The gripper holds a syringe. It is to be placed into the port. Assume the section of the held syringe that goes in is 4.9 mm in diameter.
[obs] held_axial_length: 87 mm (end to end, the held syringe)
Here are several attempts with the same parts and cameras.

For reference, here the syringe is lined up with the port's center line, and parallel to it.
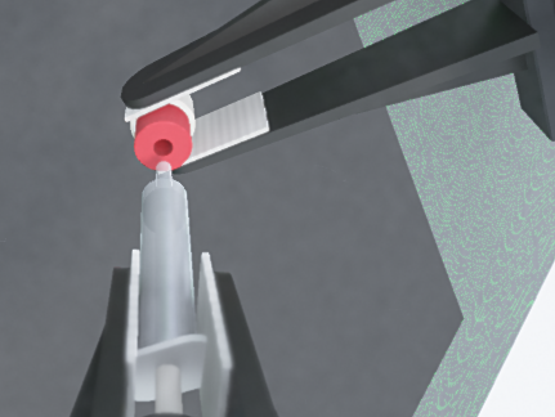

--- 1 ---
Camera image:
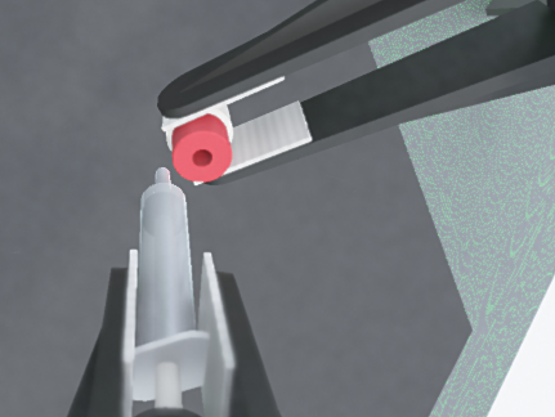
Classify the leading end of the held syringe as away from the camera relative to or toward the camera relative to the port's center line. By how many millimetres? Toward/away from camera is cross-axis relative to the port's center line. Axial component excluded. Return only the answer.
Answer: away, 0.2 mm
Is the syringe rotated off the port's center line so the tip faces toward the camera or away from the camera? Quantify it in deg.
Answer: away, 1 deg
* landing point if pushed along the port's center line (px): x=162, y=161
